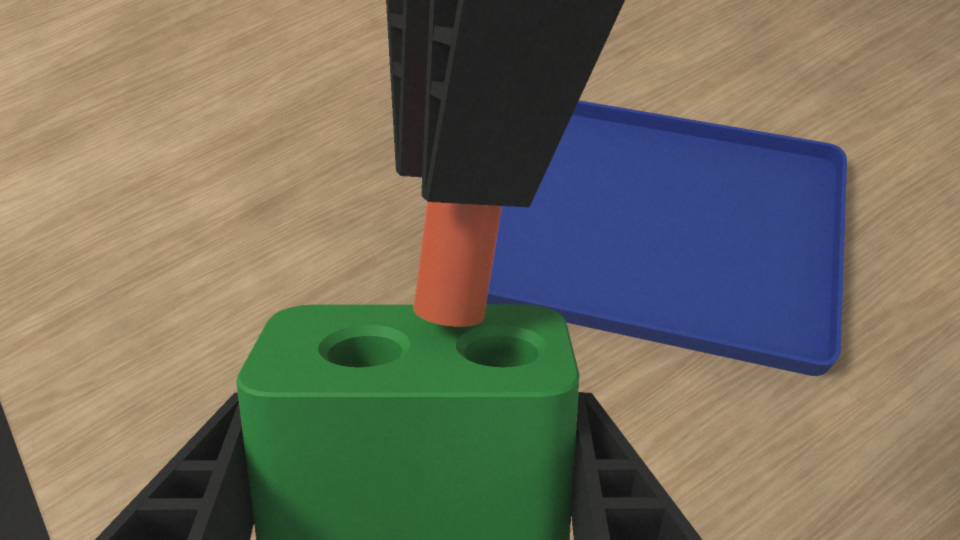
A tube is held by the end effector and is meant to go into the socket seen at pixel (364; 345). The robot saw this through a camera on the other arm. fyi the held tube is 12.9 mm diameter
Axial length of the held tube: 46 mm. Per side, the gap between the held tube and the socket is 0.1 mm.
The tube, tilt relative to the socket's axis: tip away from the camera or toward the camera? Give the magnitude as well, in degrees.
2 degrees toward

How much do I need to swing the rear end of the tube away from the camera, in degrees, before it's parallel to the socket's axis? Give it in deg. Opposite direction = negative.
-2

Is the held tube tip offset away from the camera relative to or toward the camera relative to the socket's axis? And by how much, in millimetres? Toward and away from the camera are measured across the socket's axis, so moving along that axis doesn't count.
4.0 mm away

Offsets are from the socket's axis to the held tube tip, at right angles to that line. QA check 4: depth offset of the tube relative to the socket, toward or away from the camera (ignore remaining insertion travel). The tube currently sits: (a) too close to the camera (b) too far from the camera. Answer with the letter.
b
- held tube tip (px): (448, 311)
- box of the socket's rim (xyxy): [326, 328, 402, 363]
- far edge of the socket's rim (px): (365, 328)
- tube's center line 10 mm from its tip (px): (456, 260)
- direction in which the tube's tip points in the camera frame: [-0.15, 0.94, 0.32]
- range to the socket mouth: 14.2 cm
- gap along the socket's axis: 4.0 mm
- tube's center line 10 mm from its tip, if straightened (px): (448, 260)
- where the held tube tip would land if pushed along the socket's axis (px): (449, 331)
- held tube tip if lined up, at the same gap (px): (363, 324)
